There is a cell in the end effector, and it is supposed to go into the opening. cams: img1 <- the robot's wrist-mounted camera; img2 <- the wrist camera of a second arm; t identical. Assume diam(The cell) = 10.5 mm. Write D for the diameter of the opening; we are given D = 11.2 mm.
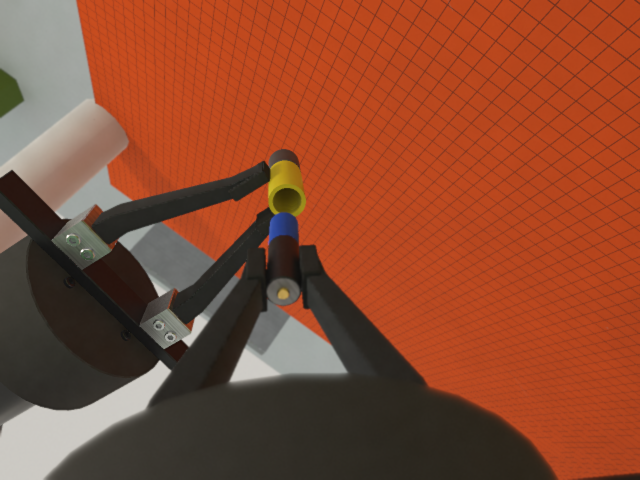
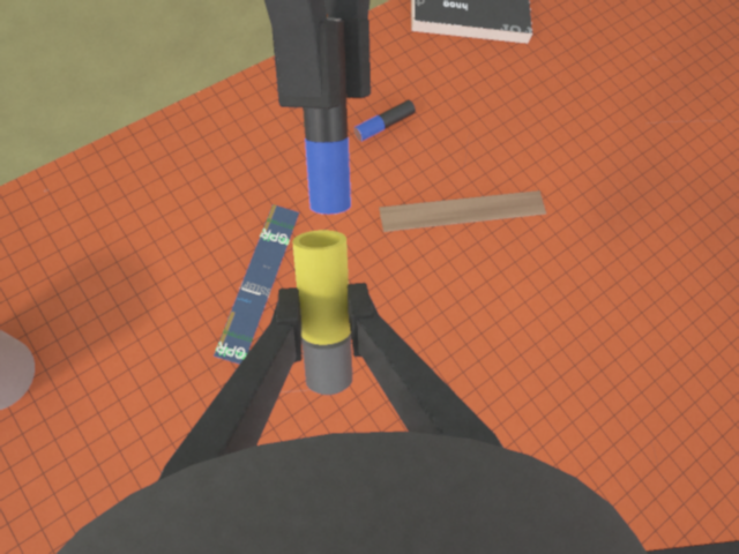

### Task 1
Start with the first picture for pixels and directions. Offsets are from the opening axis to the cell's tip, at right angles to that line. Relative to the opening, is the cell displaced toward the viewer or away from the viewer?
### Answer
Away from the viewer
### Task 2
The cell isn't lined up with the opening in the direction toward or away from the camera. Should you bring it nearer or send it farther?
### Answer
Nearer
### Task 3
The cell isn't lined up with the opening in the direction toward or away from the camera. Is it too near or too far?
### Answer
Too far
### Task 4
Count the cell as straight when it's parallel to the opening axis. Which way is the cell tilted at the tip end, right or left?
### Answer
Right
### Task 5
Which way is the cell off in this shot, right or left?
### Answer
It's off to the left.
